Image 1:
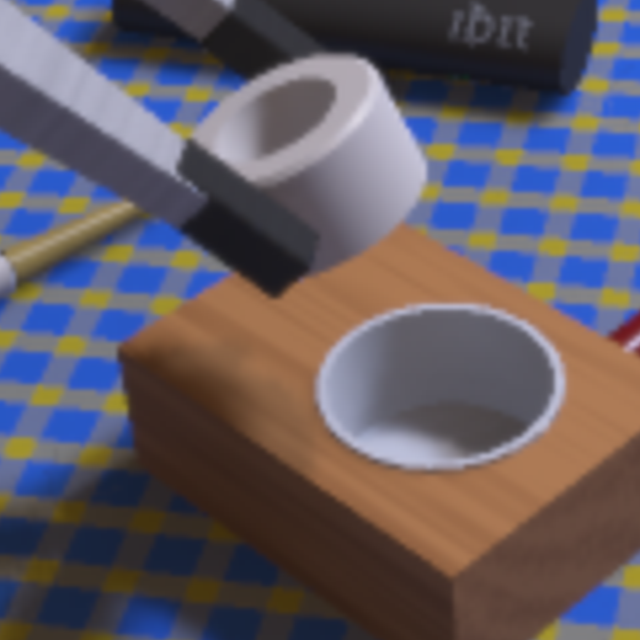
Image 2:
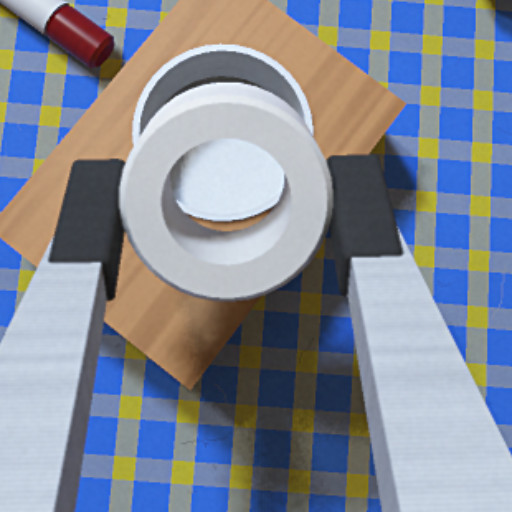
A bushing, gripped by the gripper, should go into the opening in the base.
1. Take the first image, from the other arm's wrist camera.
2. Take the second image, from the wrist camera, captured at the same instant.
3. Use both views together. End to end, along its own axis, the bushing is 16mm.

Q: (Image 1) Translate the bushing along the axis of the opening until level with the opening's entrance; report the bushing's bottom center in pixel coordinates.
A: (345, 380)
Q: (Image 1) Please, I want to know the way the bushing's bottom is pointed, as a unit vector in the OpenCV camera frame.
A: [0.42, 0.75, 0.50]
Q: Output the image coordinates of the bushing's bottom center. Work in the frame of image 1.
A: (327, 209)
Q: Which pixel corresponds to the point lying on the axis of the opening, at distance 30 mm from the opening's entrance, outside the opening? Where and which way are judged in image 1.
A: (429, 212)
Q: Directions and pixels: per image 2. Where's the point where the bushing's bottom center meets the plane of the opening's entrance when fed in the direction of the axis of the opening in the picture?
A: (226, 199)
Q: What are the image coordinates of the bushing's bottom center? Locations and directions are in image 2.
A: (227, 176)
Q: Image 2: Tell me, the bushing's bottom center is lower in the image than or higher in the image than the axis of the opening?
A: lower
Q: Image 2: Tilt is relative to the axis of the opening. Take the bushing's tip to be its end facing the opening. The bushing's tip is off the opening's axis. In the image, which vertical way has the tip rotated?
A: Up
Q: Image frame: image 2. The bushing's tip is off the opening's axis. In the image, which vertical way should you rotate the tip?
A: Down
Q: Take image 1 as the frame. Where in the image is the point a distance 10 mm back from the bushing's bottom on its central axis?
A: (294, 151)
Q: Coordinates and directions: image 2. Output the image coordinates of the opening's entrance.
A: (223, 130)
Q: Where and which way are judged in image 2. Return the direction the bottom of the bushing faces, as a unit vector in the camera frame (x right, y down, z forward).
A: [-0.02, -0.20, 0.98]
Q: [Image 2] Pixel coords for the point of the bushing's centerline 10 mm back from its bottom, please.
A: (226, 192)
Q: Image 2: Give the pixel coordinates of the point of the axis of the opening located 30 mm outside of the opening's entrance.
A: (223, 91)
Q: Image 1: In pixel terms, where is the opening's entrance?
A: (440, 381)
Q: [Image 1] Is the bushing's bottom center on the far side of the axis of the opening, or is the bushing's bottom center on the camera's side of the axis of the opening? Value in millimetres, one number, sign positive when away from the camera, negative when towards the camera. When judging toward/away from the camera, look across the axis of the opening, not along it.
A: 2.0
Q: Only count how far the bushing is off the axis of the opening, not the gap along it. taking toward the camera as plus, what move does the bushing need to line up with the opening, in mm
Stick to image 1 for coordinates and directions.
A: +2.0 mm
